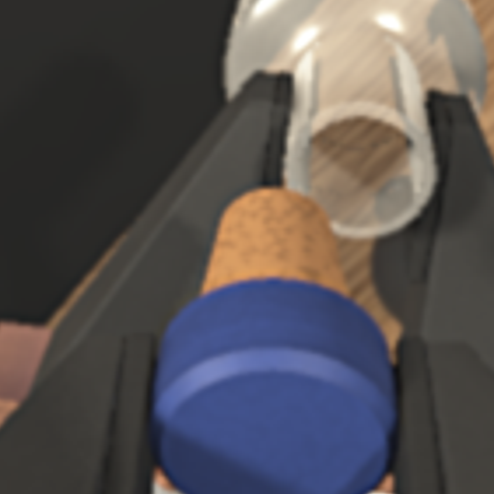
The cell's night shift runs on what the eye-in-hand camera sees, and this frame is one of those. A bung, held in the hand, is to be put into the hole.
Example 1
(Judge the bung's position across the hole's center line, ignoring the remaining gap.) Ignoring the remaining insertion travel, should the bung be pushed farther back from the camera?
Yes.
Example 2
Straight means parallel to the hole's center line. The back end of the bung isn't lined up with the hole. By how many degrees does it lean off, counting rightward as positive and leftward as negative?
+2°
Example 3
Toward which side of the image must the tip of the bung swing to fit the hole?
Right
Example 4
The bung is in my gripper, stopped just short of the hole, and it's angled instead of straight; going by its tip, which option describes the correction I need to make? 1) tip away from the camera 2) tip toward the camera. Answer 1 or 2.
1
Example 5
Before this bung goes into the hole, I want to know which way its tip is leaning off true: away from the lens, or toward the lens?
Toward the lens
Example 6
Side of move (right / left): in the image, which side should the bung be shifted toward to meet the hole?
Right
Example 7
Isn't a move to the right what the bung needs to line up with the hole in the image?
Yes
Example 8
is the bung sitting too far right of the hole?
no
